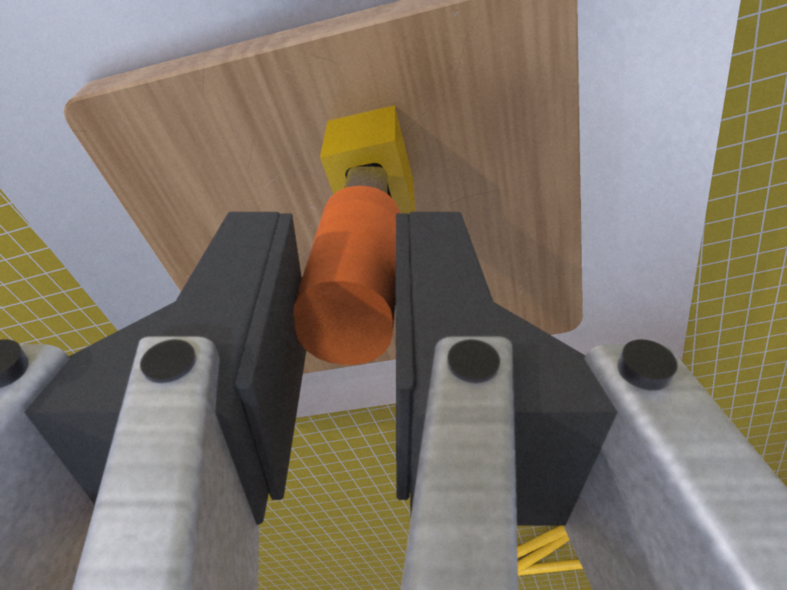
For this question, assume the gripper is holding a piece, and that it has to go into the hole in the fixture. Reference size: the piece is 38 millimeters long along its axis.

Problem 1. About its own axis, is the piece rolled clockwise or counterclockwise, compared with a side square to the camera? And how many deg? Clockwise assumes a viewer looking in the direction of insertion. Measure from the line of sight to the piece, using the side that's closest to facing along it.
Counterclockwise, 11°
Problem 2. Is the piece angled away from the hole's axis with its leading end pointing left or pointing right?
Right
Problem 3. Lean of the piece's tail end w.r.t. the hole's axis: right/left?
Left
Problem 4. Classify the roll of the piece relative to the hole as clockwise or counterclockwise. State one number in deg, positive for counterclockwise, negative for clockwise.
-13
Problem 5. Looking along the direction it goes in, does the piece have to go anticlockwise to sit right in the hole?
Yes
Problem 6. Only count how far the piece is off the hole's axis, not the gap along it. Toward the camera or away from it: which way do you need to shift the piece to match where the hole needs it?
Away
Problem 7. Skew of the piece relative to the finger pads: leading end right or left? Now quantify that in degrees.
Right, 3°
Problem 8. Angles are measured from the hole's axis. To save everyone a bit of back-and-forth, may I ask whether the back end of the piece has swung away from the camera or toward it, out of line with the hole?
Toward
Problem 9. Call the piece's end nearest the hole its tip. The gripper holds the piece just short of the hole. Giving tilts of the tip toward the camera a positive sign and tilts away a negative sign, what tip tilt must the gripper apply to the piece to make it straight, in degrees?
+6°
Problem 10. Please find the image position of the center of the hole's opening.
(369, 190)
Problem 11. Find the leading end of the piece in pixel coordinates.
(368, 193)
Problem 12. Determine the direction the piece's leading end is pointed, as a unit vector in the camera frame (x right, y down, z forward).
[0.05, -0.59, 0.81]
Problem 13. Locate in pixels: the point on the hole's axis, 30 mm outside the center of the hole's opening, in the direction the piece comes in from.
(363, 298)
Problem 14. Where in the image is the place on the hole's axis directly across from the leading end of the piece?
(369, 199)
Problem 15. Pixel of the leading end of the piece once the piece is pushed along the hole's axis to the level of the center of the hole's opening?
(368, 184)
